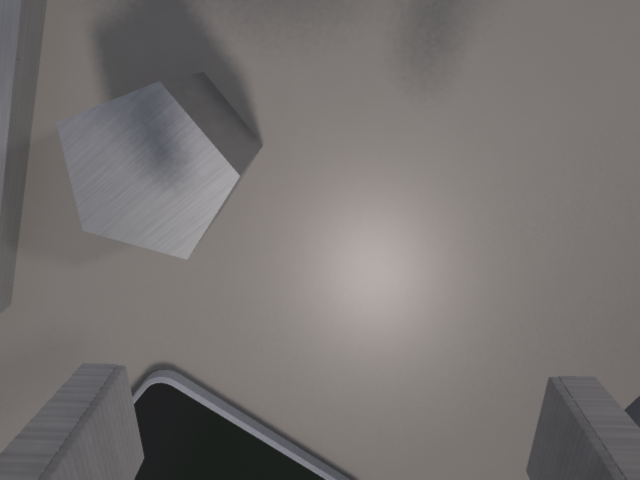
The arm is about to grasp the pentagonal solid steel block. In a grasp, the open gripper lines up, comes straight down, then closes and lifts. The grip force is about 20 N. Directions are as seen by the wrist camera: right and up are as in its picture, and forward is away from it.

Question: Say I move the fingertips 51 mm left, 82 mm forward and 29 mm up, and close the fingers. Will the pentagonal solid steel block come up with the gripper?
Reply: No.

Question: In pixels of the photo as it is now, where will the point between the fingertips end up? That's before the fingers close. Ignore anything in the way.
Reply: (183, 249)

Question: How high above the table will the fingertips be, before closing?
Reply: 24 mm
